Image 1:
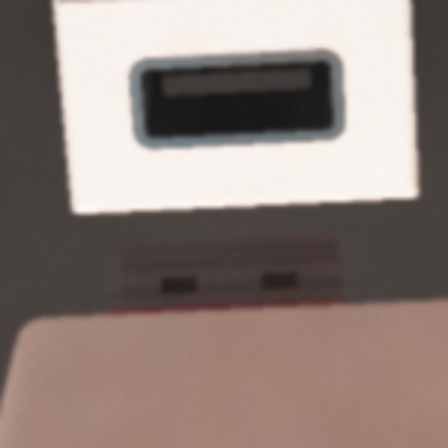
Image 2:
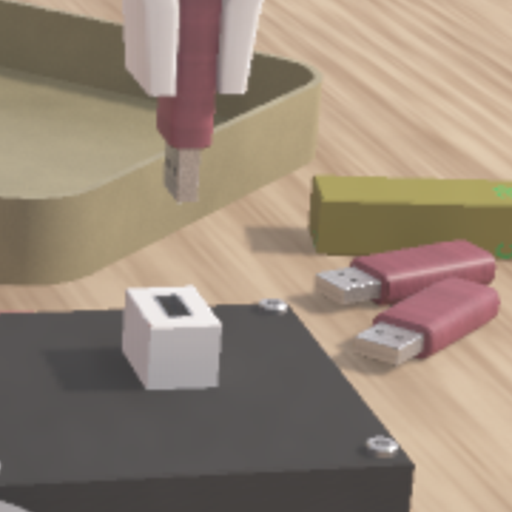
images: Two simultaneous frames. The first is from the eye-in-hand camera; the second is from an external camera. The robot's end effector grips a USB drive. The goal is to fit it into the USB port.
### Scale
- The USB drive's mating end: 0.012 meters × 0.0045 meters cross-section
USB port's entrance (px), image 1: (237, 99)
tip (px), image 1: (232, 272)
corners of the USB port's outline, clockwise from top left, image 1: (139, 69), (331, 59), (335, 129), (144, 139)
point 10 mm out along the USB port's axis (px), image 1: (236, 162)
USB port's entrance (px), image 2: (173, 305)
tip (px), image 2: (179, 193)
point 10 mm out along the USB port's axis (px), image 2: (176, 261)
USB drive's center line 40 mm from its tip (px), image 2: (192, 4)
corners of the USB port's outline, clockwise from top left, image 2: (154, 295), (177, 295), (191, 316), (168, 316)
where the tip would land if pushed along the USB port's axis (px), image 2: (172, 306)
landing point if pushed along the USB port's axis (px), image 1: (235, 97)

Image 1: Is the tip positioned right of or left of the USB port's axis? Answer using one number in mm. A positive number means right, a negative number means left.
-0.1
